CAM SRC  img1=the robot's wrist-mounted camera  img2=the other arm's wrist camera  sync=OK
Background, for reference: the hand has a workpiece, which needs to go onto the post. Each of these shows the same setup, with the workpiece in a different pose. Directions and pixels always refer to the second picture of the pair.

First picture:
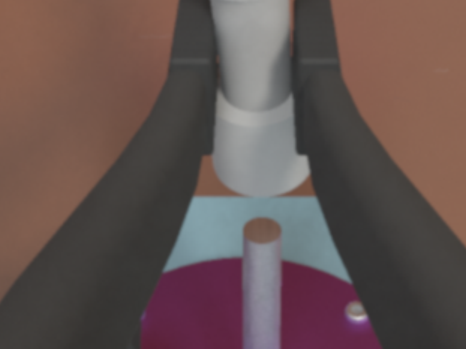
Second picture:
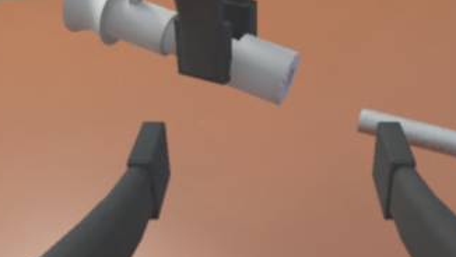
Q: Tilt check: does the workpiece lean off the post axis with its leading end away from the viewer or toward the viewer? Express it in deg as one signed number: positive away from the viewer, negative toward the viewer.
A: 9

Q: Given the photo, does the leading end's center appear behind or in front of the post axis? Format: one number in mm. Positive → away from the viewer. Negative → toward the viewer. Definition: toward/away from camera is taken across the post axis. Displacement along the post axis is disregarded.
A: -4.4

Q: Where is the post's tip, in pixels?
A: (360, 120)

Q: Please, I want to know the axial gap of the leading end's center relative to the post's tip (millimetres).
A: 23.9

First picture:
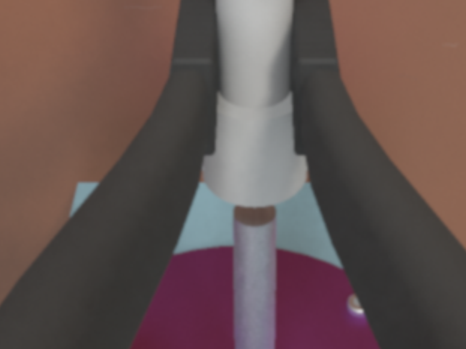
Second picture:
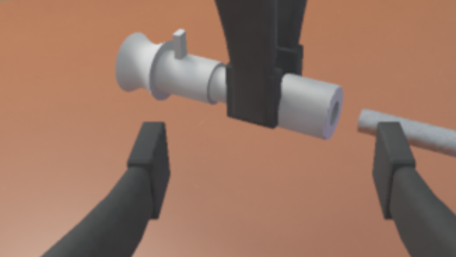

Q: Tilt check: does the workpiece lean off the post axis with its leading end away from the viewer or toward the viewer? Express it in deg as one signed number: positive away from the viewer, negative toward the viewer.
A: 0

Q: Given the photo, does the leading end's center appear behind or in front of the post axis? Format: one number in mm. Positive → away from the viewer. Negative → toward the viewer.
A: 0.0

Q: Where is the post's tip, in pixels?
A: (360, 120)

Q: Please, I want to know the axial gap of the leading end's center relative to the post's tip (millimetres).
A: 8.5

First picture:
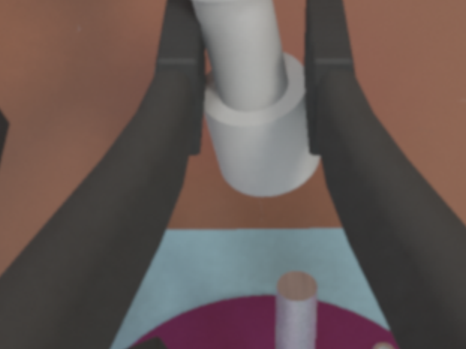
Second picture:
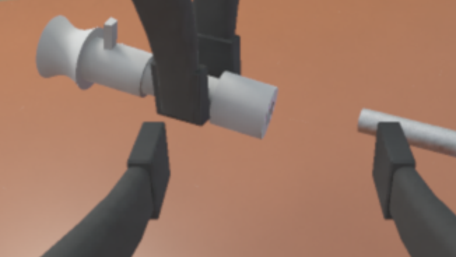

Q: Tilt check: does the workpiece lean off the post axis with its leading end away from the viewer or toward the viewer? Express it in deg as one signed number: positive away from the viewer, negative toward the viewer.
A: 14

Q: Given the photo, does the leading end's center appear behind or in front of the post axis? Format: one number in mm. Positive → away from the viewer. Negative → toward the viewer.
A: -2.7

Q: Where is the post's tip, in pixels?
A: (360, 120)

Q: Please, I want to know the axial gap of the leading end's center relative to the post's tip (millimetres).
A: 27.9

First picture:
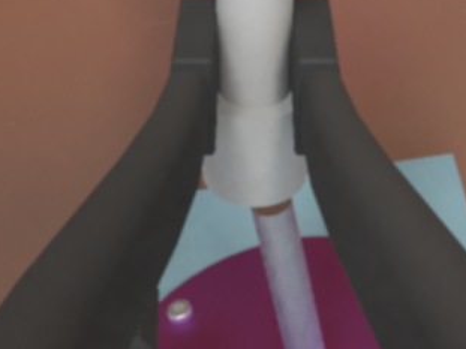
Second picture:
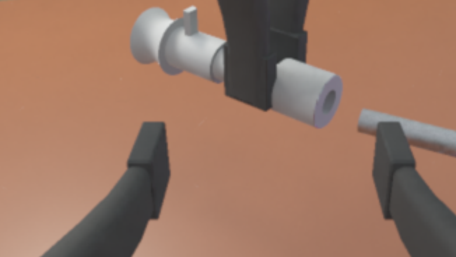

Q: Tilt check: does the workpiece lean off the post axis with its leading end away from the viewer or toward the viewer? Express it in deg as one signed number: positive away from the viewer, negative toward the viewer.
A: -9

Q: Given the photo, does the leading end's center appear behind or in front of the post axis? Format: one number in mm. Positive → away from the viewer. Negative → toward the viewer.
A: -3.2

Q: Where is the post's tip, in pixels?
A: (360, 120)

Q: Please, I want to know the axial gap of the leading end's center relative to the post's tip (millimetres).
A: 10.2
